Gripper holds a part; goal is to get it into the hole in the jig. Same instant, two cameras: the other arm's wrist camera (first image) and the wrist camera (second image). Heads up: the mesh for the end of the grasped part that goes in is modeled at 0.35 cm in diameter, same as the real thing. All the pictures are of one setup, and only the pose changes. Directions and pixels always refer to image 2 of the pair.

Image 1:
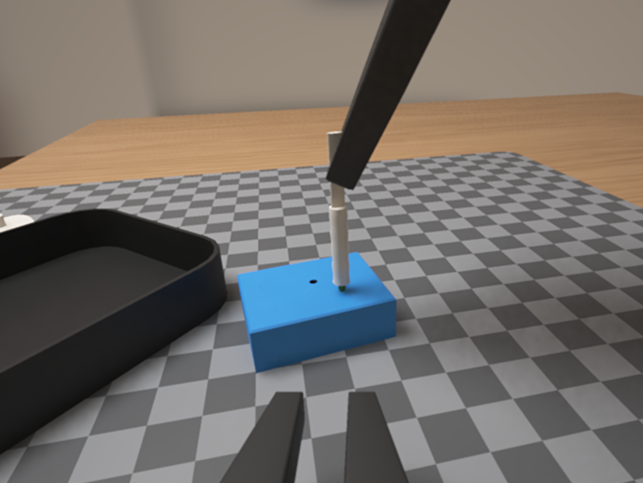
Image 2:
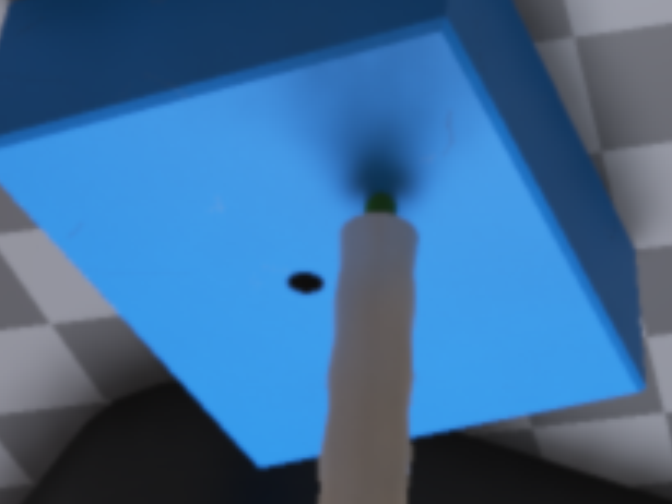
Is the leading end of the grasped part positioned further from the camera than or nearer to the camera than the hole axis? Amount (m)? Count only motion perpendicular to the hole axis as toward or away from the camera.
0.0158 m nearer

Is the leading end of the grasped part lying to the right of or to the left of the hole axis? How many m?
0.0074 m right

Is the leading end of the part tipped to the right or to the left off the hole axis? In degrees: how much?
0°
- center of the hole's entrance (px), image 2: (305, 282)
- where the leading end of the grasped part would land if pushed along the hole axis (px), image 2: (381, 198)
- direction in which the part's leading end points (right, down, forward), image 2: [0.00, -0.72, 0.70]

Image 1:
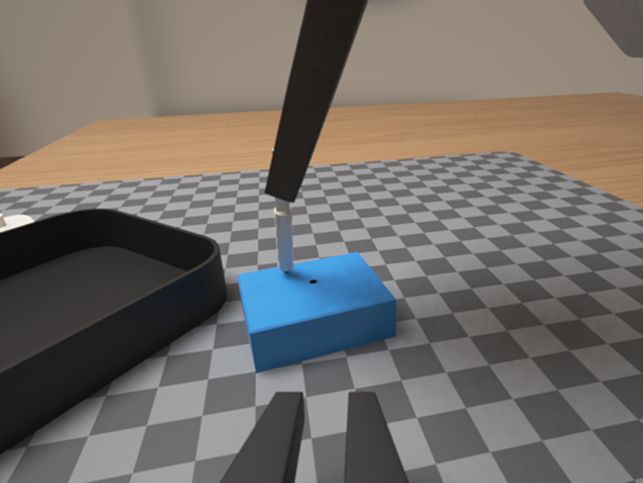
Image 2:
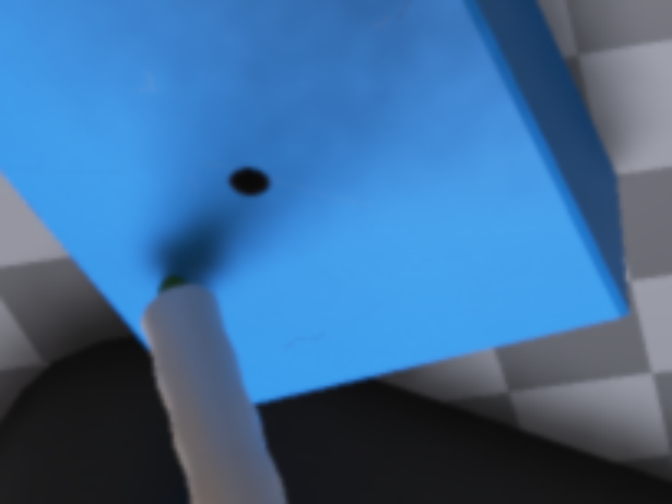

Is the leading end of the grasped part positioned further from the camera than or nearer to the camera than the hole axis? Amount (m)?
0.0170 m further

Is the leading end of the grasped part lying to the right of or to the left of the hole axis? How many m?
0.0063 m left

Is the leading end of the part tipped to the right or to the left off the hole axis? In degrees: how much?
18° left
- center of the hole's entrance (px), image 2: (249, 181)
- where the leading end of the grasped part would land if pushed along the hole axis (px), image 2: (171, 279)
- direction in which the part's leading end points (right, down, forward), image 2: [-0.35, -0.55, 0.75]

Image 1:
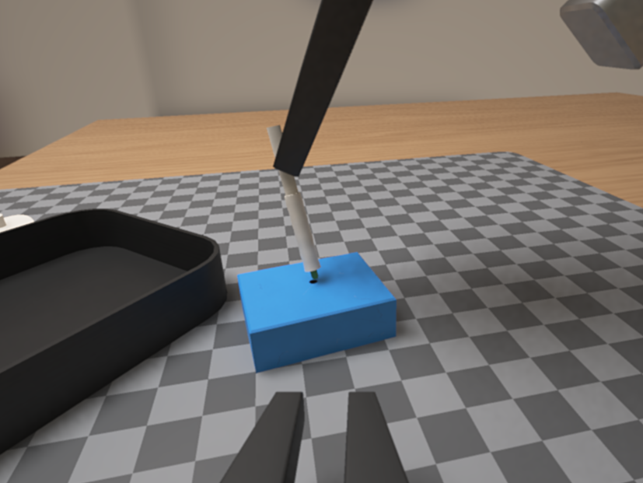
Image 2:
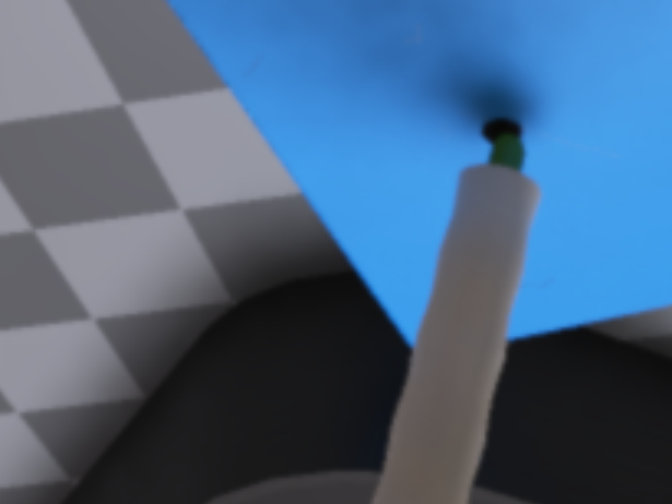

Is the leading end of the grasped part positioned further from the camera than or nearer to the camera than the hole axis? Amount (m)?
0.0013 m nearer

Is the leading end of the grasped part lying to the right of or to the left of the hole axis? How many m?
0.0009 m right

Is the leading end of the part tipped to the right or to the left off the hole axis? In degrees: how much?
13° right
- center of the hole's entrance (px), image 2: (501, 132)
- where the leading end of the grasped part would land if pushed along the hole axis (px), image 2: (510, 123)
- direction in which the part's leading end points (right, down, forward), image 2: [0.22, -0.84, 0.50]

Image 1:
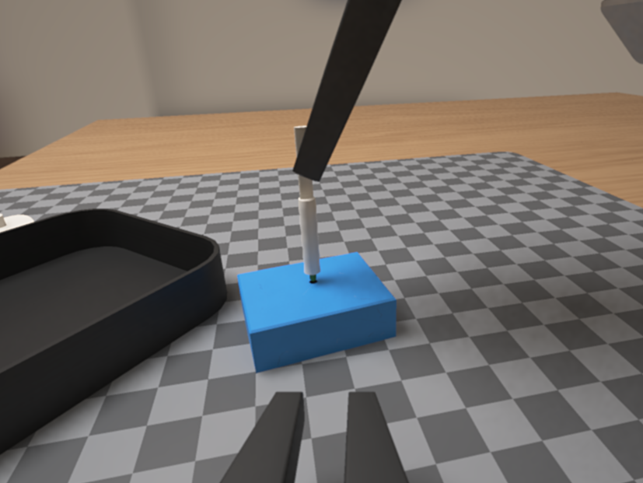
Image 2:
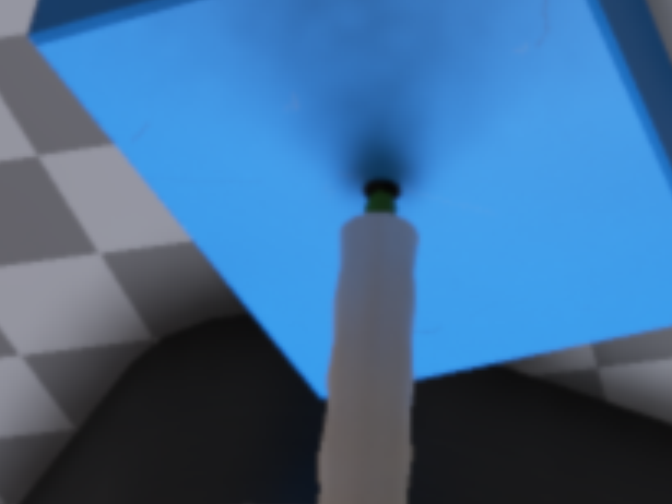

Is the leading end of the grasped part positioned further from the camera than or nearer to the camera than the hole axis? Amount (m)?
0.0000 m

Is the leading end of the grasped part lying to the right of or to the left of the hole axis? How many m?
0.0000 m

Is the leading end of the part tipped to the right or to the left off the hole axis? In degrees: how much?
0°
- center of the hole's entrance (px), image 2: (381, 191)
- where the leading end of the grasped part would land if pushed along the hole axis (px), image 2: (381, 191)
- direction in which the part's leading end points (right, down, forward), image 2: [0.00, -0.72, 0.69]
